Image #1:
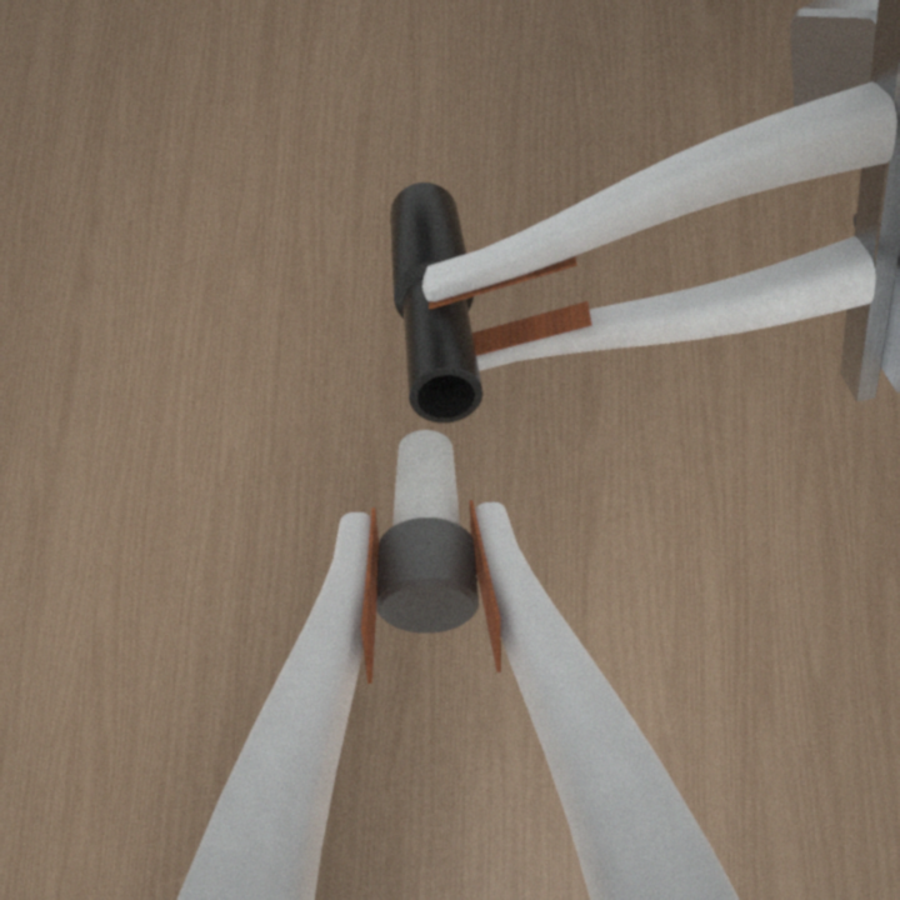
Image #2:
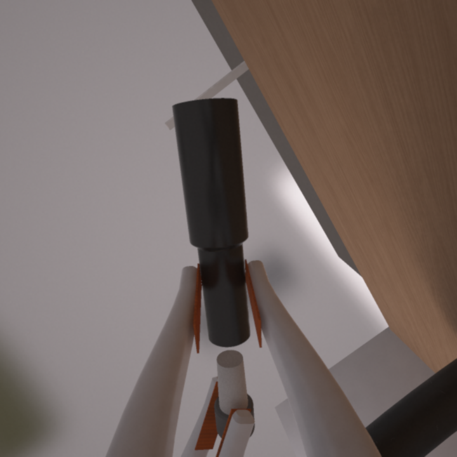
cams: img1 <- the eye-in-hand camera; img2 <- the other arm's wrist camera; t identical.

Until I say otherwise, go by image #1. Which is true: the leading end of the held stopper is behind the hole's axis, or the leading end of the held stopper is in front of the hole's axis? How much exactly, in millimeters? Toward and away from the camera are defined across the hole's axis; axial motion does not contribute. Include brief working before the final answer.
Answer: Image #1: leading end at (425, 449), hole at (446, 397)
Image #2: leading end at (229, 358), hole at (229, 335)
Let g be the gap along the axis, d the offset away from image #1's camera, and s the offset to the right in image #1
s ≈ -6.7 mm
In image #1 it looks 12.4 mm out along the axis: 0.67 g + 0.74 d + 0.02 s = 12.4
In image #2 it looks 11.4 mm out along the axis: 0.84 g - 0.15 d + 0.51 s = 11.4
Solving: g = 17.8 mm, d = 0.8 mm
So: Behind, 0.8 mm
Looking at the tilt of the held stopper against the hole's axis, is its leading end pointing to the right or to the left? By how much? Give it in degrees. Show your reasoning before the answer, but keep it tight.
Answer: Leading end at (425, 449)
30 mm back along its center line: (426, 547)
If it were straight, that would be at (433, 547)
The difference has a component of 6.9 px to the left
At about 4.52 px/mm, that's 6.9 / 4.52 = 1.5 mm
Its tail end leans asin(1.5 / 30) = 3° that way, so its leading end points to the right
So: Right, 3°
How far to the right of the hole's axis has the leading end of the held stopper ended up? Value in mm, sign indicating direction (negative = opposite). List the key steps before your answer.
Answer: Leading end at (425, 449), hole at (446, 397)
Gap along the axis ≈ 17.8 mm
Pushed straight in, it lands at (421, 402)
Its miss has a component of 24.8 px to the left
Scale that way ≈ 3.68 px/mm
Offset = 24.8 / 3.68 = 6.7 mm
So: -6.7
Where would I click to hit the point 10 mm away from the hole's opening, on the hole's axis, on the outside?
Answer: (449, 422)
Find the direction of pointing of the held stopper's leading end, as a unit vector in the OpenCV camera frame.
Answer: [-0.03, -0.73, 0.68]
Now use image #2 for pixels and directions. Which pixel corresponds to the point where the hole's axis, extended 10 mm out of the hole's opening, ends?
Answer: (231, 353)
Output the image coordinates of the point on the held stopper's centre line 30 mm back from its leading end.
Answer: (233, 404)
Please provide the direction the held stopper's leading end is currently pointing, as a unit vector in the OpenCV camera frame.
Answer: [-0.08, -0.95, -0.30]
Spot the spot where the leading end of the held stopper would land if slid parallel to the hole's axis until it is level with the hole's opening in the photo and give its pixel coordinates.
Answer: (226, 327)
